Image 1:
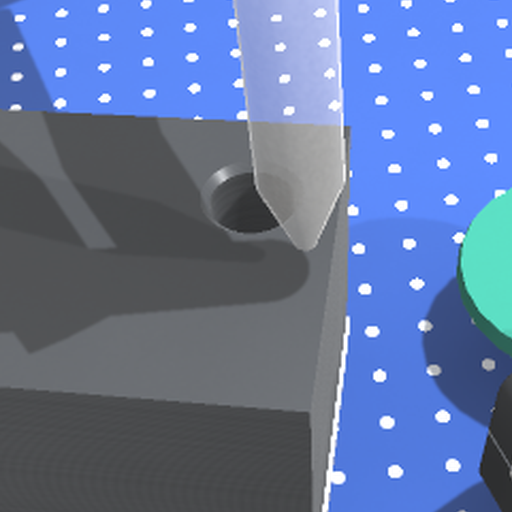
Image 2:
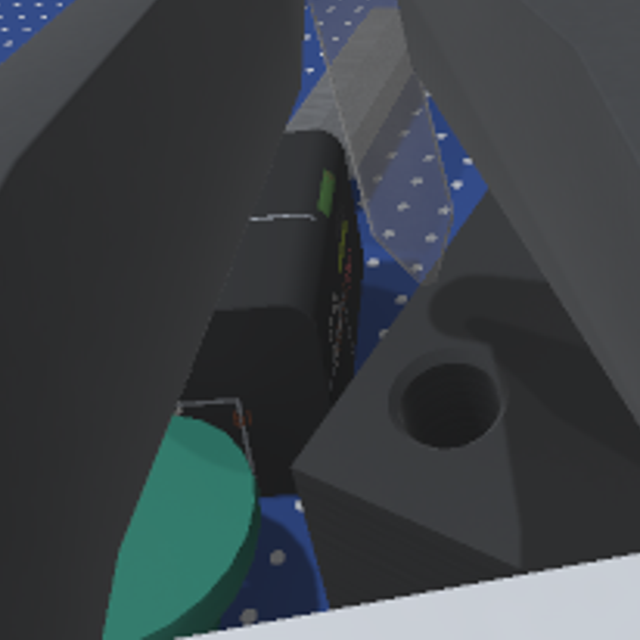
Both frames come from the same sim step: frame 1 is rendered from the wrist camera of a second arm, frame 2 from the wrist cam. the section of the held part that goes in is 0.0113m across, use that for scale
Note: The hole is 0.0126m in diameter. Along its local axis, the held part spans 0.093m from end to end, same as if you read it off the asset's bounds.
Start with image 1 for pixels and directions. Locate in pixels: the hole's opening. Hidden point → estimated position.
[252, 196]
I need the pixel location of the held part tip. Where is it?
[305, 243]
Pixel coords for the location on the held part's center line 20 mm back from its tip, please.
[294, 110]
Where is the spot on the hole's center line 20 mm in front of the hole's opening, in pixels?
[242, 77]
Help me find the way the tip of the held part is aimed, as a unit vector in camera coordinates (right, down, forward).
[0.10, 0.64, 0.76]
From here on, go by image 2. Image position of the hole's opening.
[447, 395]
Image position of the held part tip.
[426, 276]
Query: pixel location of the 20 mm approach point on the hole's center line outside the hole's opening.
[414, 256]
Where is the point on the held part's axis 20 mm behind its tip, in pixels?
[396, 158]
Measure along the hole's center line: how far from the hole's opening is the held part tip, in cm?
0.4 cm
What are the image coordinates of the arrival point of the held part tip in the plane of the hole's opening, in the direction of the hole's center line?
[432, 302]
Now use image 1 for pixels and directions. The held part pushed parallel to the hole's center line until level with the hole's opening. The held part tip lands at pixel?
[306, 265]
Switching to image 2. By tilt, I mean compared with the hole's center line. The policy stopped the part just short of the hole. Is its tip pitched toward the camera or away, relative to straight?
Its tip is pitched away from the camera.
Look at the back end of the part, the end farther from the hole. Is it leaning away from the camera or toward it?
Toward it
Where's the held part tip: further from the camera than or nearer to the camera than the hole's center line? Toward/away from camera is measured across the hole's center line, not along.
further
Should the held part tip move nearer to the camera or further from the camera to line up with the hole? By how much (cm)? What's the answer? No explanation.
nearer, 1.6 cm
